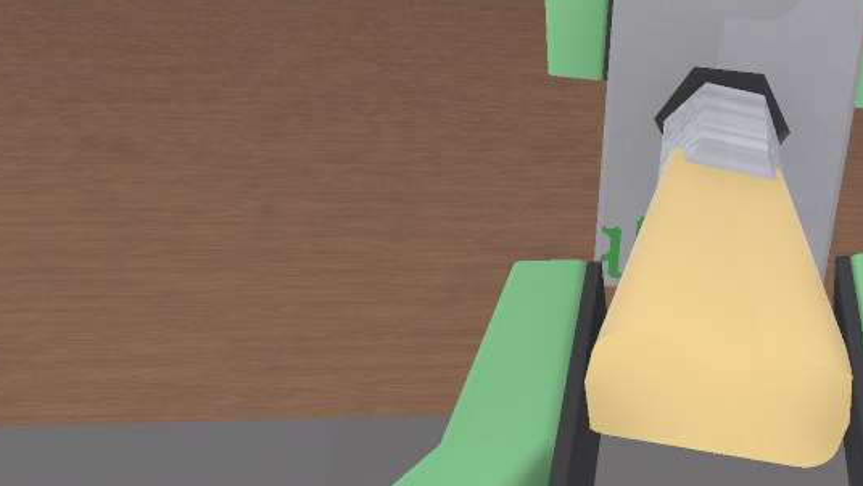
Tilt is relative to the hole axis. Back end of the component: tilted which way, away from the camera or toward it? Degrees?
Away from the camera, 8°
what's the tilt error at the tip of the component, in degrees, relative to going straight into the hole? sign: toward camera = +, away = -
+8°
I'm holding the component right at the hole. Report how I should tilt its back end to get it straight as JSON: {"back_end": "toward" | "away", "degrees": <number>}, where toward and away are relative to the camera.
{"back_end": "toward", "degrees": 8}
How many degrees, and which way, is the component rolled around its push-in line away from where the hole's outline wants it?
8° clockwise.
